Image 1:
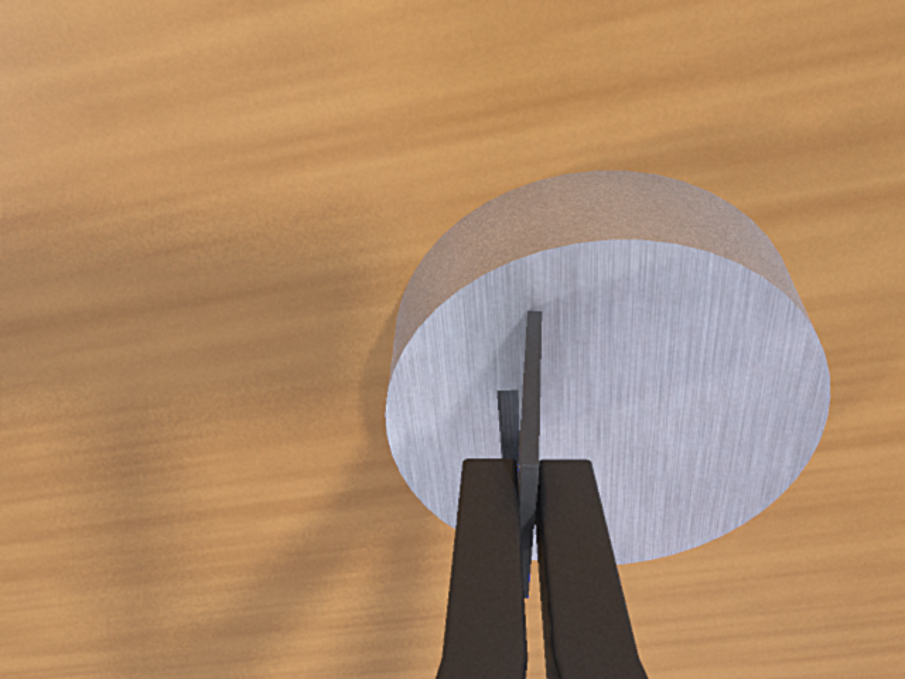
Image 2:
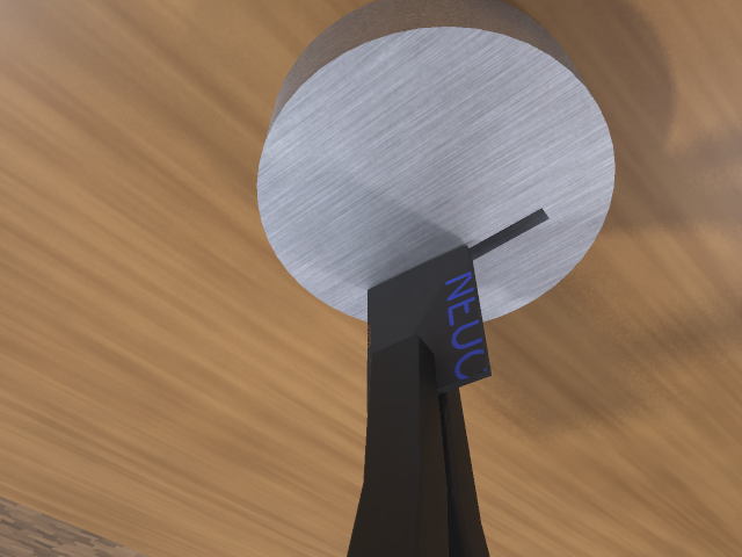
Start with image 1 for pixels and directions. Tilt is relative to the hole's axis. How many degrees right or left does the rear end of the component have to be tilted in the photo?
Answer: 3° right.

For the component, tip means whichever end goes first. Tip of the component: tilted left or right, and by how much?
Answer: Right by 3°

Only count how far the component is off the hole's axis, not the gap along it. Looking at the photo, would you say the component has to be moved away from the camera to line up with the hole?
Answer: Yes

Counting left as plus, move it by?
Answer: 3.5 mm

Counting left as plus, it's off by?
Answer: -3.5 mm

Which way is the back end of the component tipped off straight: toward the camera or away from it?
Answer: The back end is tipped toward the camera.

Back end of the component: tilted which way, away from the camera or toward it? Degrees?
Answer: Toward the camera, 2°

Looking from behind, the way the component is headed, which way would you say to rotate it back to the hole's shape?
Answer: Counterclockwise.

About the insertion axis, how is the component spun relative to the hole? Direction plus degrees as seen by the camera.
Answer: CW 5°
